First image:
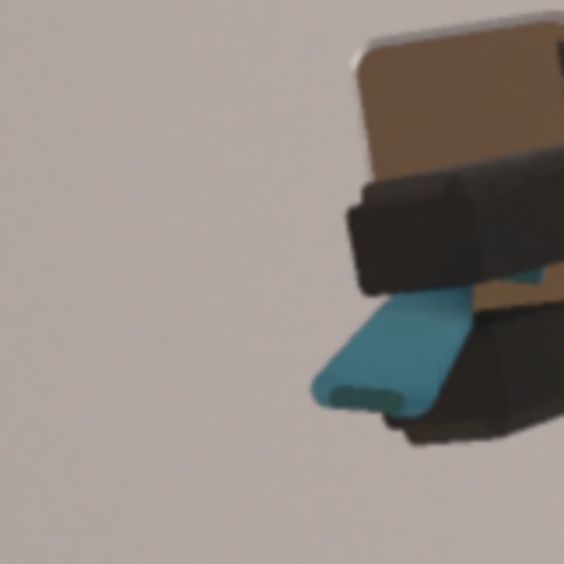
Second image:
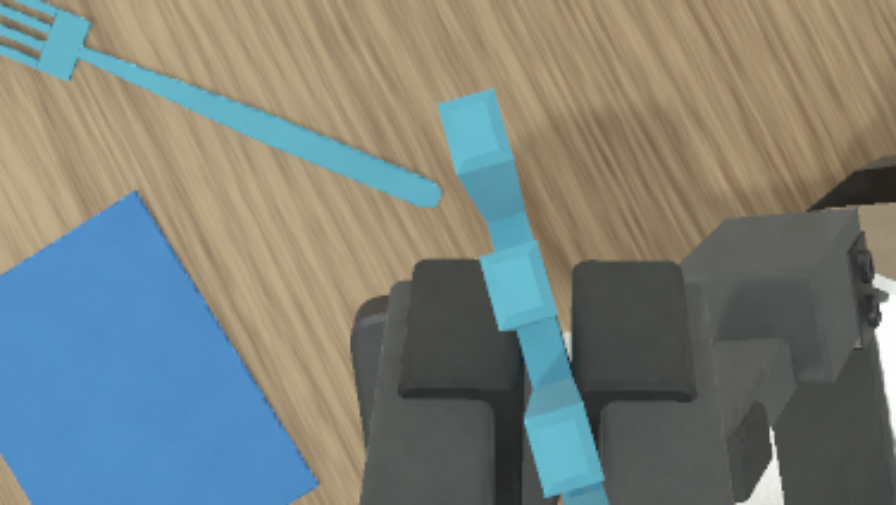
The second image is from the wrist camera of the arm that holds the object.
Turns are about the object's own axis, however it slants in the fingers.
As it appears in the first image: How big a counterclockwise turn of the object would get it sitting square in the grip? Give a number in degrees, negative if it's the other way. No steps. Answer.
17
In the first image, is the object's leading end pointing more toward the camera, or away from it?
toward
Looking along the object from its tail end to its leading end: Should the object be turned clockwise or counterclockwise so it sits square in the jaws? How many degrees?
17° clockwise
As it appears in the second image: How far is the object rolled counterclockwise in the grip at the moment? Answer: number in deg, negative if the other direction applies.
17
